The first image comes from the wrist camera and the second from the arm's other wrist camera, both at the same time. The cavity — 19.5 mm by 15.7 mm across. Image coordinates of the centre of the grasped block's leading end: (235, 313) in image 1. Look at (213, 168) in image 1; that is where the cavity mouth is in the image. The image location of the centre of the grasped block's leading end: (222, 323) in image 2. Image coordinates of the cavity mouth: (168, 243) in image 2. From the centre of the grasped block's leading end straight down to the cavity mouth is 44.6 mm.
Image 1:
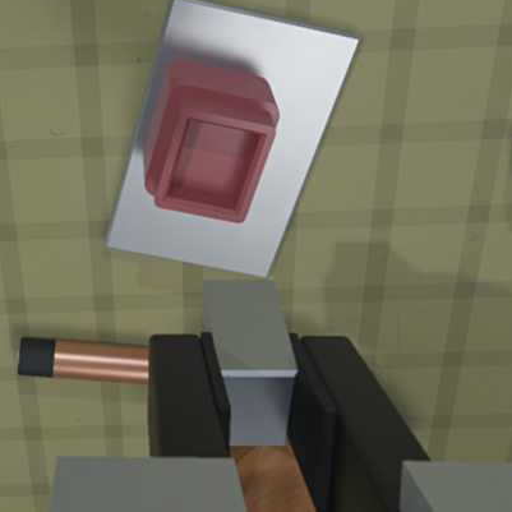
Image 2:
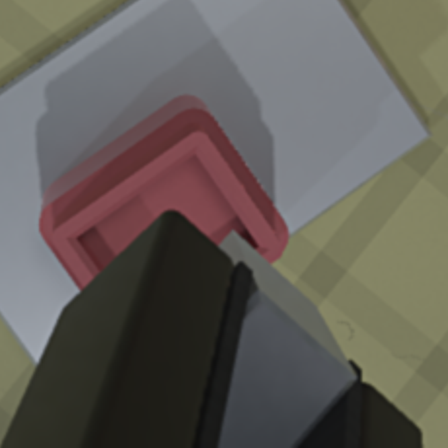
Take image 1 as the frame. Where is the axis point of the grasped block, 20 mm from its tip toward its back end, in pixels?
(251, 395)
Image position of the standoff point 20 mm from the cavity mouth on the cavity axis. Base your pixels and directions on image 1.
(223, 218)
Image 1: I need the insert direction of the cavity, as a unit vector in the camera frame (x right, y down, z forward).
[0.02, -0.49, 0.87]
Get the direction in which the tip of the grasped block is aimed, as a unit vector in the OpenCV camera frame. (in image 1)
[0.01, -0.49, 0.87]
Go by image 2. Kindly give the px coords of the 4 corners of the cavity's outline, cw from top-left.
(75, 239), (195, 155), (260, 248), (141, 333)
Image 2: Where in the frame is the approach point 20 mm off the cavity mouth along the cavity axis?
(178, 284)
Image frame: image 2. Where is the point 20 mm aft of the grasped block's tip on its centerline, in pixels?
(243, 390)
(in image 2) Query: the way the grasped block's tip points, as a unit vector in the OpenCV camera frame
[-0.13, 0.00, 0.99]
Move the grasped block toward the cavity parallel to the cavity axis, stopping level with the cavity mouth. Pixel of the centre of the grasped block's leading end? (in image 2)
(189, 223)
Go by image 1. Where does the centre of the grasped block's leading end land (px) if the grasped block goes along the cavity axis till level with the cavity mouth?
(212, 183)
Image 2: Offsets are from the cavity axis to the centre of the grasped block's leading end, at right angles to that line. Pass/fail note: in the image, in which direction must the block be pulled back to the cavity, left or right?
Left
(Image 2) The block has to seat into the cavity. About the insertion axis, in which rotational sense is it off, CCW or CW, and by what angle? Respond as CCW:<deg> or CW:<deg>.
CCW:13
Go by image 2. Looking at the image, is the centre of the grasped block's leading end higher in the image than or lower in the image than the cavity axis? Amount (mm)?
higher, 2.7 mm
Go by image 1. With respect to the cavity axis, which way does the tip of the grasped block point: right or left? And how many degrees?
left, 1°
